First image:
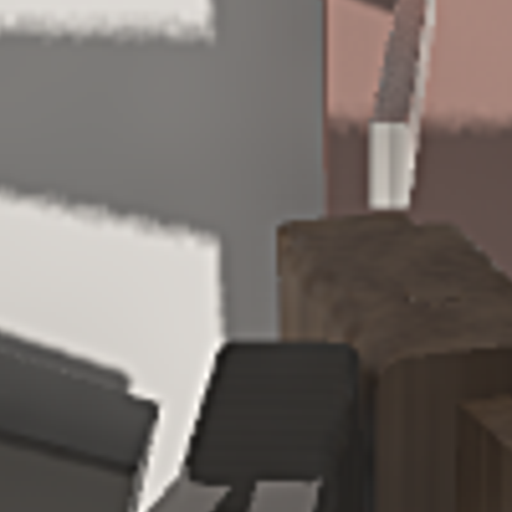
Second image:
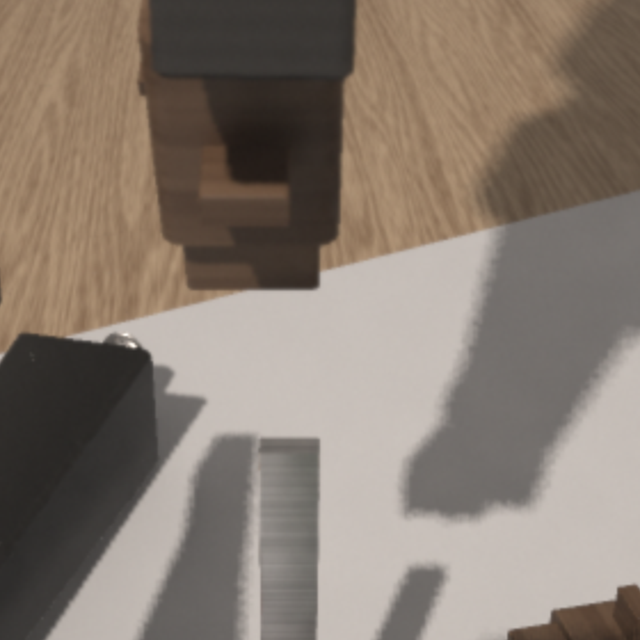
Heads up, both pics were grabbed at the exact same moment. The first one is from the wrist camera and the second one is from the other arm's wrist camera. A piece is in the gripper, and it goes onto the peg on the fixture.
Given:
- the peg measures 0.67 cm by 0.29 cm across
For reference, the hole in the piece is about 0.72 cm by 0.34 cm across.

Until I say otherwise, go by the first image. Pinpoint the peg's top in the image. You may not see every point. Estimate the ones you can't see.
(389, 165)

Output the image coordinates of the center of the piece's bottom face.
(342, 304)

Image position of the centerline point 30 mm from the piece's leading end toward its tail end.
(476, 471)

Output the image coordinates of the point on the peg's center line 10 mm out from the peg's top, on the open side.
(382, 205)

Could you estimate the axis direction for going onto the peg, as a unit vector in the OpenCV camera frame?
[0.01, -0.44, 0.90]

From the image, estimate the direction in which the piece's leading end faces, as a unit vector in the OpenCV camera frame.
[-0.32, -0.42, 0.85]

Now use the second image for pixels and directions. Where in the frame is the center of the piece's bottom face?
(254, 257)

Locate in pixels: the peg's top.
(289, 445)

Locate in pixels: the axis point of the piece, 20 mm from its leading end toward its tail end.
(248, 102)

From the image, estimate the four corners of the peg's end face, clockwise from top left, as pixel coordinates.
(259, 438), (319, 438), (320, 453), (258, 453)

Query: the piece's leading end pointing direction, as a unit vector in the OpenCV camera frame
[-0.03, 0.66, 0.76]

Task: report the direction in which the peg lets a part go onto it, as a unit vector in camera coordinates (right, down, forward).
[-0.02, 0.87, 0.49]

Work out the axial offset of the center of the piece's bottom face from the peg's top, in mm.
21.8 mm

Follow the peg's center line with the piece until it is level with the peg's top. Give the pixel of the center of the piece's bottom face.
(256, 434)

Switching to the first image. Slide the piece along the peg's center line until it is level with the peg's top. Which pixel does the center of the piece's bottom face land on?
(361, 210)

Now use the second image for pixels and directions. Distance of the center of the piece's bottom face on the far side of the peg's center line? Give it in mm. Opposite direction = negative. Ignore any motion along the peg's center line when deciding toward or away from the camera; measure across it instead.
2.3

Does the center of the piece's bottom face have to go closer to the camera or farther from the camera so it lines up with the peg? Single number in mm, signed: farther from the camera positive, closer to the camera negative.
-2.3

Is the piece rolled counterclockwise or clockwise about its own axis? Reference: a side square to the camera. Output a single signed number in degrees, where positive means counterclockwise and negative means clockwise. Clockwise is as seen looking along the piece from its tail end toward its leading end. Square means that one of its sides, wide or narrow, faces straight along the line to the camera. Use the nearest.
-3

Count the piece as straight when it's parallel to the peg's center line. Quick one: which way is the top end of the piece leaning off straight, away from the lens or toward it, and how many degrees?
Toward the lens, 19°

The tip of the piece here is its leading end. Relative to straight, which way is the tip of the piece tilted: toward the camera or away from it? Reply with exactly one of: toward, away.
away

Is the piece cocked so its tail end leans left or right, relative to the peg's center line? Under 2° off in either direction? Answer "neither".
neither
